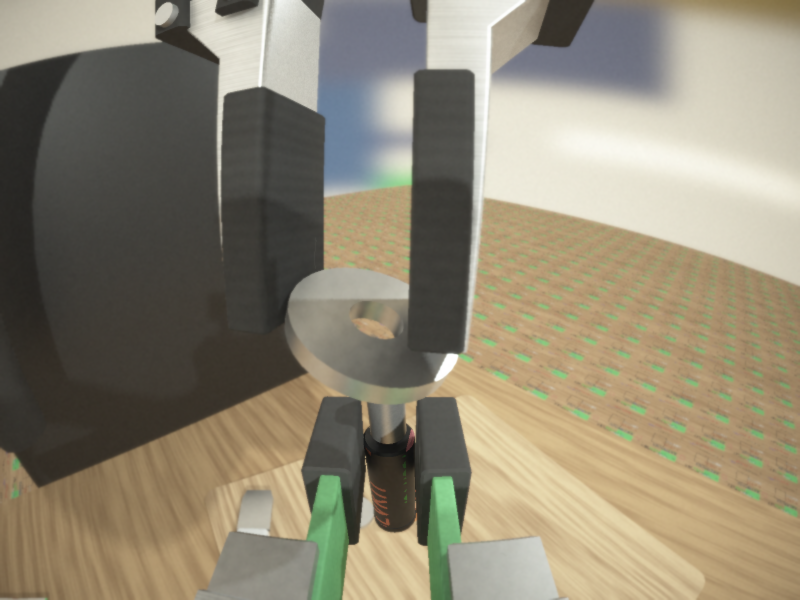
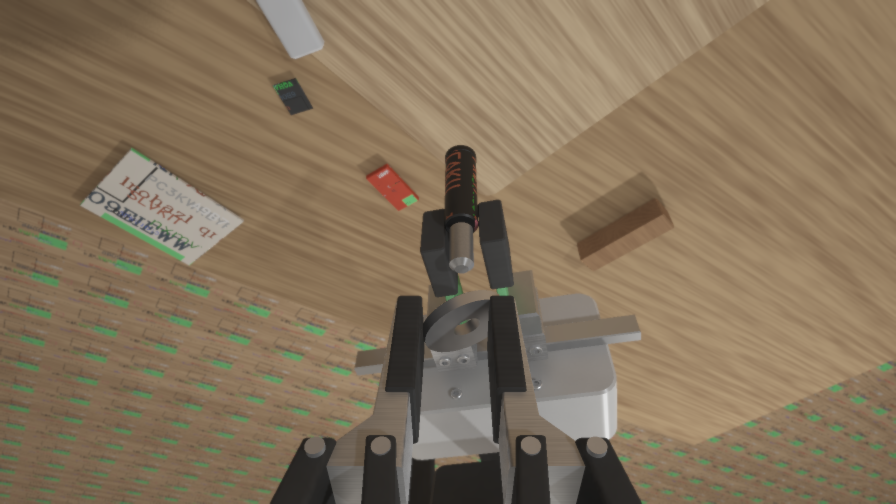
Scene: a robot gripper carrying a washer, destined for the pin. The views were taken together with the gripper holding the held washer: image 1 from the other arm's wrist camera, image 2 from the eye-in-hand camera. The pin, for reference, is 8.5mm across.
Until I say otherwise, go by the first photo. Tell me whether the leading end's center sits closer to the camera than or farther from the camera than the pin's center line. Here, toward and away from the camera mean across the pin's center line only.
Closer
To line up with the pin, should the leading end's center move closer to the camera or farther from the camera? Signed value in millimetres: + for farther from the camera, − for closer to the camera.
7.5
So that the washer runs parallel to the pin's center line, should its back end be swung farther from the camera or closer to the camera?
Farther
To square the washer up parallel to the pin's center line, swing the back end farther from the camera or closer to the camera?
Farther
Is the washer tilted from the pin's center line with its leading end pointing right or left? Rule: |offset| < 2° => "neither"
Left
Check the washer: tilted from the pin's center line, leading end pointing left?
Yes
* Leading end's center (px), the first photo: (369, 336)
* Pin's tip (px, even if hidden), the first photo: (383, 372)
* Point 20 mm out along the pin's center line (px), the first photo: (378, 284)
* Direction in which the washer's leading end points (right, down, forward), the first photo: [-0.33, 0.77, 0.54]
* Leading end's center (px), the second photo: (462, 317)
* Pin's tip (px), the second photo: (461, 269)
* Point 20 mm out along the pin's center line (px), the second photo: (462, 319)
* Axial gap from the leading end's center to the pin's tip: 14.0 mm
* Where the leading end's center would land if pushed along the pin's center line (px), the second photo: (462, 282)
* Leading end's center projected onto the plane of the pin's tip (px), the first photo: (375, 397)
